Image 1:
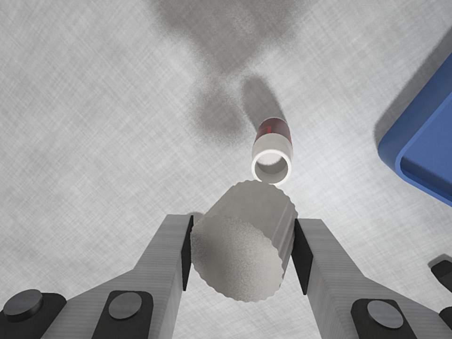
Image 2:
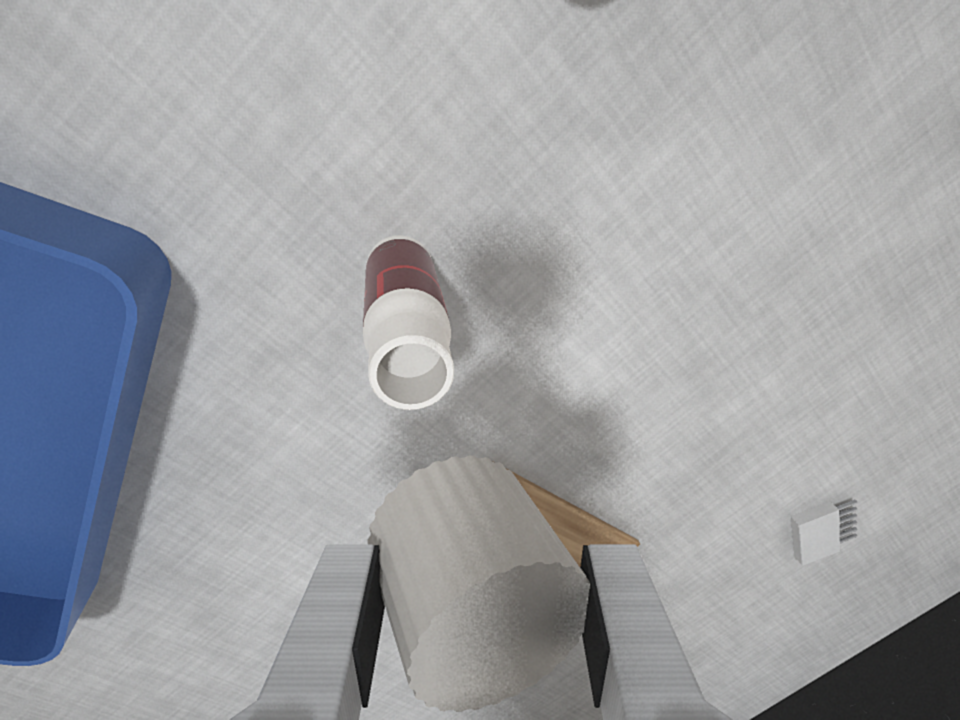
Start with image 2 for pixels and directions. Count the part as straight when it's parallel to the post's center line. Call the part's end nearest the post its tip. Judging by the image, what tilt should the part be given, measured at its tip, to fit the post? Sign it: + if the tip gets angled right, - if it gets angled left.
13.0°
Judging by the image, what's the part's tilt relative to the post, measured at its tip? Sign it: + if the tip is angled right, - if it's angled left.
-13.0°
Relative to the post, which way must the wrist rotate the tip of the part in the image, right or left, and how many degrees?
Right, 13.0 degrees
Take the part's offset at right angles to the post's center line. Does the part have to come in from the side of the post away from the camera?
Yes
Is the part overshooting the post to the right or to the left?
right
